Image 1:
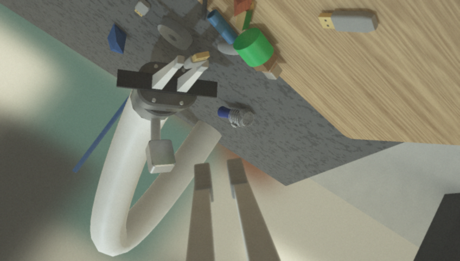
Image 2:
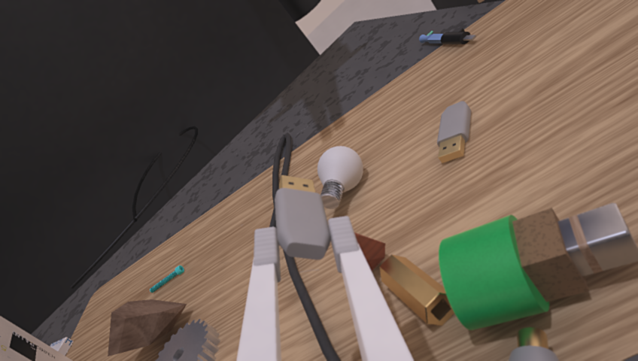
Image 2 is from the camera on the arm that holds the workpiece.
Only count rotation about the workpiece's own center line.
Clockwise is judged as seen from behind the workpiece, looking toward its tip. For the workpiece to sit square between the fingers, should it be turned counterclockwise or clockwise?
counterclockwise

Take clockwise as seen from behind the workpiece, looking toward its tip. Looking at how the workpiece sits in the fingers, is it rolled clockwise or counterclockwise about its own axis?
clockwise

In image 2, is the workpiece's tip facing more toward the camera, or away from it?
away

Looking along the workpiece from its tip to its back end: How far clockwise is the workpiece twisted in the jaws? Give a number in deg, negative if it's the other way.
-19

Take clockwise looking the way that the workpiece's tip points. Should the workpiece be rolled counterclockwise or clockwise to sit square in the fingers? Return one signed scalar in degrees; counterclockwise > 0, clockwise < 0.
19

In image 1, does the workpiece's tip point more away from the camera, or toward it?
toward
